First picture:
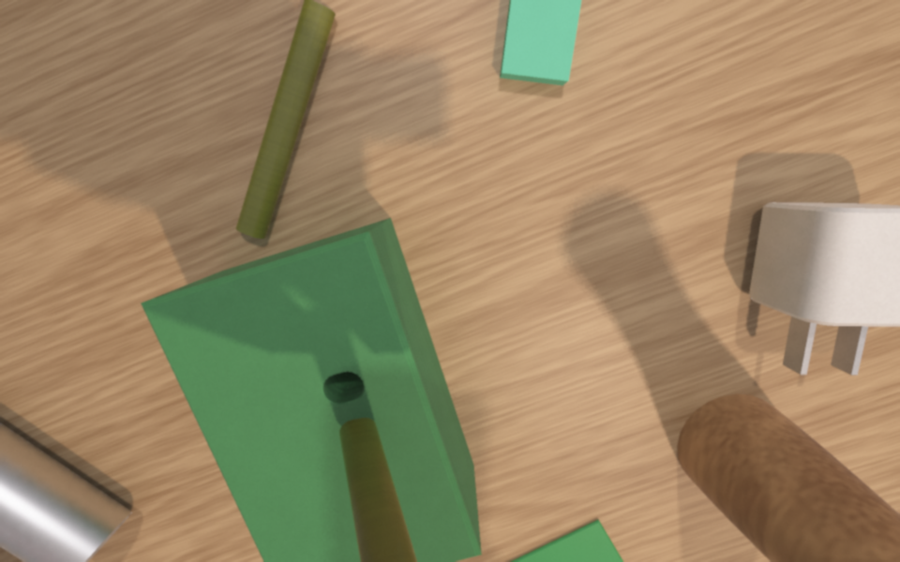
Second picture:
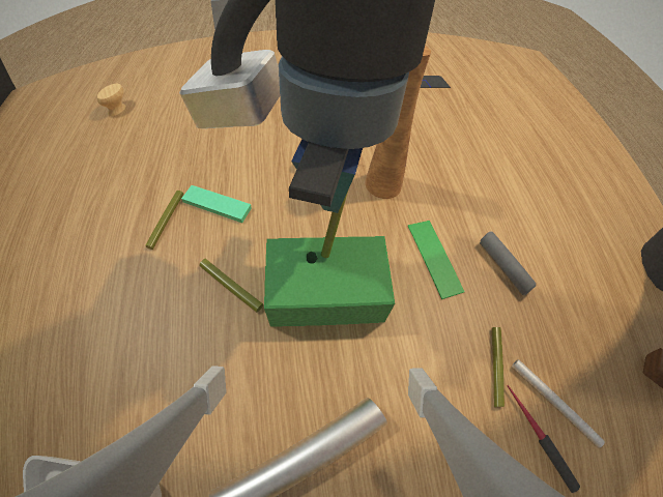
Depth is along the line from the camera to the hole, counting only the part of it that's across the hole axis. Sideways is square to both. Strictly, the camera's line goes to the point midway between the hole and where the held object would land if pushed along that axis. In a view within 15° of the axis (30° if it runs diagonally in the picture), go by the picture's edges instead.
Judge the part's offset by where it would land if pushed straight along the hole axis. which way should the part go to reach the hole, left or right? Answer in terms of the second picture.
left

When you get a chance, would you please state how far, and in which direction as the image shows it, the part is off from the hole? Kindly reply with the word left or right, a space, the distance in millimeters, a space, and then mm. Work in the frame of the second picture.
right 8.5 mm

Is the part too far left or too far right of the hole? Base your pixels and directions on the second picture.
right

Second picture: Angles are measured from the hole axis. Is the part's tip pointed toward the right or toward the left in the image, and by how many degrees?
Toward the left, 9°

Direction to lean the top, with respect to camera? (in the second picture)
Toward the camera.

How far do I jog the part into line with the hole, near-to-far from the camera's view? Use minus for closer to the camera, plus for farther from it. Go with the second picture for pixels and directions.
-1.3 mm

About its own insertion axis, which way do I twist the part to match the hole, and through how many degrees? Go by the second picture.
Counterclockwise, through 17 degrees.
